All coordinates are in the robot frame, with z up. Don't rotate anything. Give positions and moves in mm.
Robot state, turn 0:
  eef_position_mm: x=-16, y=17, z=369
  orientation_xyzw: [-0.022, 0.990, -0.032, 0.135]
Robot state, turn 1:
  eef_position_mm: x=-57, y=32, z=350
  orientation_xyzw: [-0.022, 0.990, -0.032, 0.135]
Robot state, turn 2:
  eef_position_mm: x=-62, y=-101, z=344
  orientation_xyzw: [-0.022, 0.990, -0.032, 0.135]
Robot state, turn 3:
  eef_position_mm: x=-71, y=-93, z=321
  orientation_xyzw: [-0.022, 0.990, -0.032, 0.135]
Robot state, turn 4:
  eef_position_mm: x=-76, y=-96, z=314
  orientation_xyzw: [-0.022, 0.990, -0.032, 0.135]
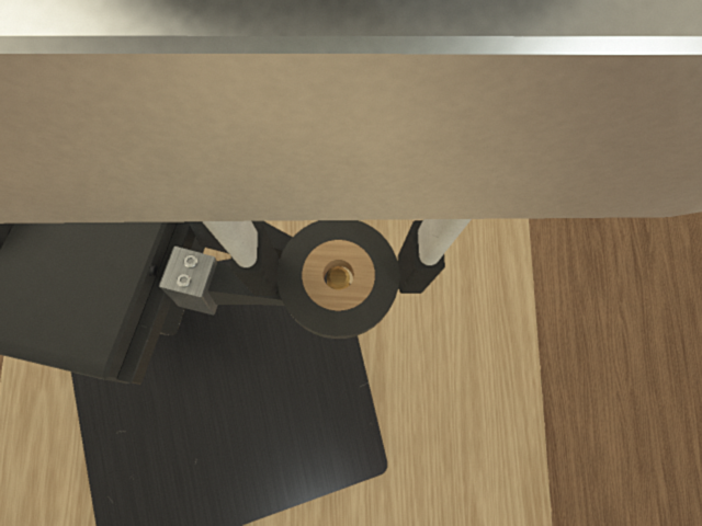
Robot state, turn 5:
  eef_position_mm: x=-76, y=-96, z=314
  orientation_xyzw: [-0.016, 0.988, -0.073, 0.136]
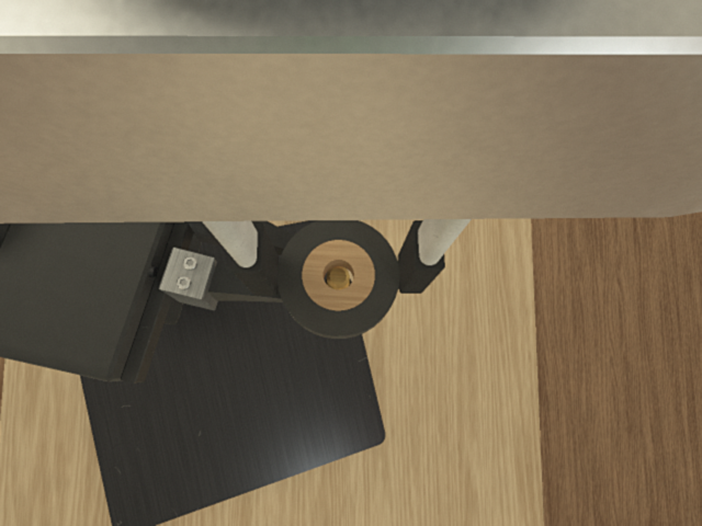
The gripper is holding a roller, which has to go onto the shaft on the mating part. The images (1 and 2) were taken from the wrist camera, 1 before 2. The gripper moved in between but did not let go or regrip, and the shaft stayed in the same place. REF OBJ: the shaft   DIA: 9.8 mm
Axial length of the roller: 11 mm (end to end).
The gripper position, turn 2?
x=-62, y=-101, z=344
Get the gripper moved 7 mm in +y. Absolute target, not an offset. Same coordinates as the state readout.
x=-76, y=-89, z=314
